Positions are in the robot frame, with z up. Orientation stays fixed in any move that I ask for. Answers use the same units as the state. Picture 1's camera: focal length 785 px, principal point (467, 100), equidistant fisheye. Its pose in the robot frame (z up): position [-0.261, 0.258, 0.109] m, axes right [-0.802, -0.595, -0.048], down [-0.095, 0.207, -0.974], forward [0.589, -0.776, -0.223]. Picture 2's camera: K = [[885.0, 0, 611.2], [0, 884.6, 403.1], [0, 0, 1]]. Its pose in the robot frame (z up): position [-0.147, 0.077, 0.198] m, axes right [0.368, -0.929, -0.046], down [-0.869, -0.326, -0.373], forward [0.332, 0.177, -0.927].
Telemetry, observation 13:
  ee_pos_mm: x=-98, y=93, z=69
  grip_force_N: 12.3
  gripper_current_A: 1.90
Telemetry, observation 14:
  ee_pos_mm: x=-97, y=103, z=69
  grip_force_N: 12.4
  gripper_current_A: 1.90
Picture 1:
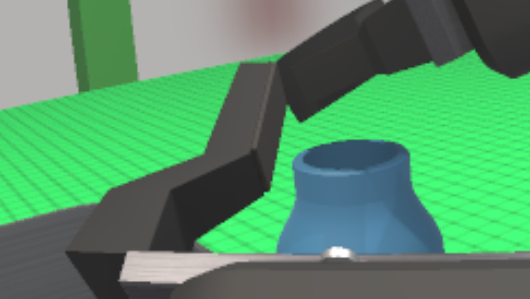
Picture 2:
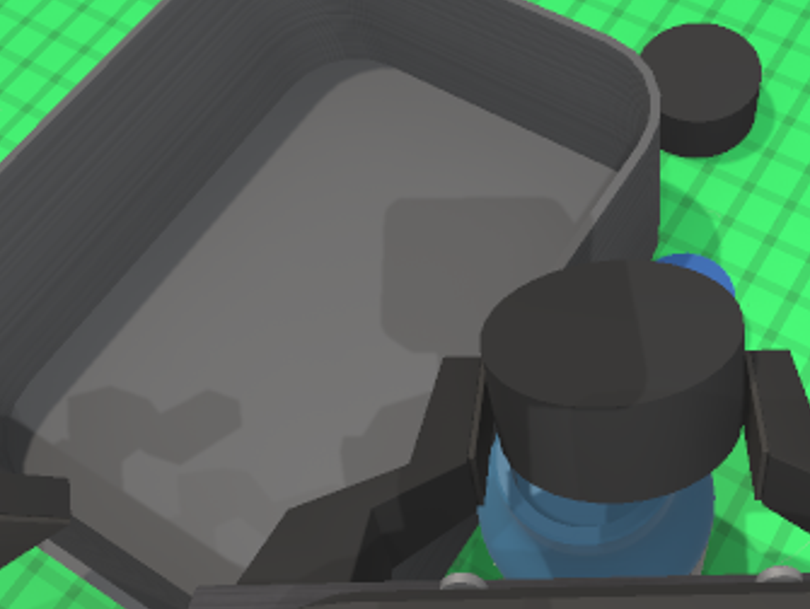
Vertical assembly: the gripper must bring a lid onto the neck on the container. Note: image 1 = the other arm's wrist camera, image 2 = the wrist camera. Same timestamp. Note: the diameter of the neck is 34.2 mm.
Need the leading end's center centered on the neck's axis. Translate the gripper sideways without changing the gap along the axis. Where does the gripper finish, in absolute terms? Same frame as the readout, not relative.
x=-99, y=110, z=69
